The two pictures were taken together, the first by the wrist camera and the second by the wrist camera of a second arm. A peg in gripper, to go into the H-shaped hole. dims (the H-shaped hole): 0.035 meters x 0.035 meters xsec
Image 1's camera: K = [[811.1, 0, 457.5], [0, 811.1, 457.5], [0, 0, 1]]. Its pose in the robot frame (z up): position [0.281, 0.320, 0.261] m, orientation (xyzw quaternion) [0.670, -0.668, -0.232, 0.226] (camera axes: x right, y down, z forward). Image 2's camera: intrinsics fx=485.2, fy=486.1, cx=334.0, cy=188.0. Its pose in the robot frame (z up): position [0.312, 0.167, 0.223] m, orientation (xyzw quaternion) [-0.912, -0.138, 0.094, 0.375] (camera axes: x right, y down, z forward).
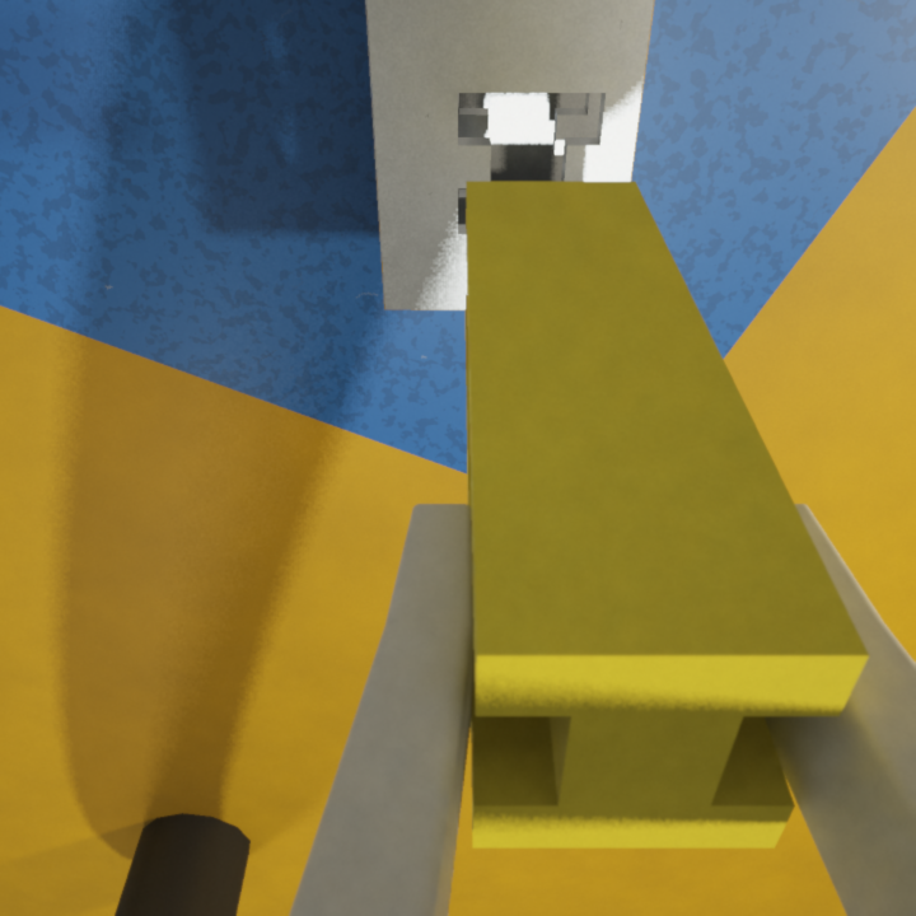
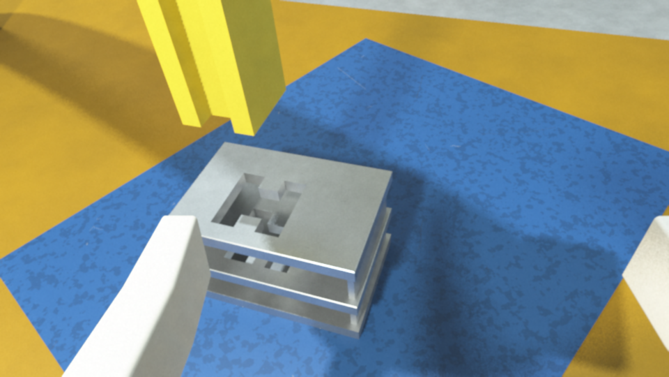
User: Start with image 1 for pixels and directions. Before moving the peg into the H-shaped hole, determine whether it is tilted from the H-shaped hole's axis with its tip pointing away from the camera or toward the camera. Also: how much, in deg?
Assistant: 0 degrees
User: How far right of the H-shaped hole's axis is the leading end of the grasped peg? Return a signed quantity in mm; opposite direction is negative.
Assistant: 0.1
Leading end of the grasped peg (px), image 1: x=545, y=260
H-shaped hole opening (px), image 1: x=527, y=167
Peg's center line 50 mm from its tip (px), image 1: x=574, y=406
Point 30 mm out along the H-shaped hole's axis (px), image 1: x=535, y=212
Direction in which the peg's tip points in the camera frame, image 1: [0.00, -0.62, 0.79]
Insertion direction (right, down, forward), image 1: [0.01, -0.61, 0.79]
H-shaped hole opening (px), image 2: x=259, y=202
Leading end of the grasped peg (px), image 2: x=236, y=106
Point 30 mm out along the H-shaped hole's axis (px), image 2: x=247, y=155
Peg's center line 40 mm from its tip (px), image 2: x=210, y=10
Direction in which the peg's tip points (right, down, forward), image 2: [0.08, 0.70, 0.70]
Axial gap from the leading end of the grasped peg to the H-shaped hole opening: 56.2 mm
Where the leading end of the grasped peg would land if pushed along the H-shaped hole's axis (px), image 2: x=260, y=203
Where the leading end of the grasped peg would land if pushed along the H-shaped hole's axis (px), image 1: x=528, y=165
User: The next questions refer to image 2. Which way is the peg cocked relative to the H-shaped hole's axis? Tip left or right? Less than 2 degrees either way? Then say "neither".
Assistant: neither
